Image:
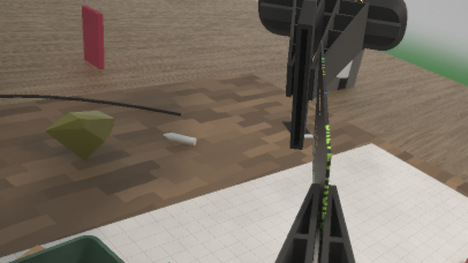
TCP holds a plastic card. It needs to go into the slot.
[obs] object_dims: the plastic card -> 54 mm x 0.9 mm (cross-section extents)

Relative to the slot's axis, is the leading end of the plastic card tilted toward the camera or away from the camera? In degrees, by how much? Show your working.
Leading end at (317, 103)
50 mm back along its center line: (319, 167)
If it were straight, that would be at (310, 170)
The difference has a component of 3.4 px toward the camera
At about 2.42 px/mm, that's 3.4 / 2.42 = 1.4 mm
Its tail end leans asin(1.4 / 50) = 2° that way, so its leading end points away from the camera
Answer: Away, 2°
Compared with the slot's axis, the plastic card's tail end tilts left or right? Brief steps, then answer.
Leading end at (317, 103)
50 mm back along its center line: (319, 167)
If it were straight, that would be at (310, 170)
The difference has a component of 8.2 px right
At about 2.94 px/mm, that's 8.2 / 2.94 = 2.8 mm
Its tail end leans asin(2.8 / 50) = 3° that way, so its leading end points left
Answer: Right
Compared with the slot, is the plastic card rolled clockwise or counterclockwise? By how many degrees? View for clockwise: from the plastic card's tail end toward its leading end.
Counterclockwise, 1°
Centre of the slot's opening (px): (300, 92)
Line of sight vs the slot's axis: 25°
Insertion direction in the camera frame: [0.03, -0.62, 0.78]
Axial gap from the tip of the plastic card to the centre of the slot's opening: 8.5 mm
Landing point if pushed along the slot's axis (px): (318, 94)
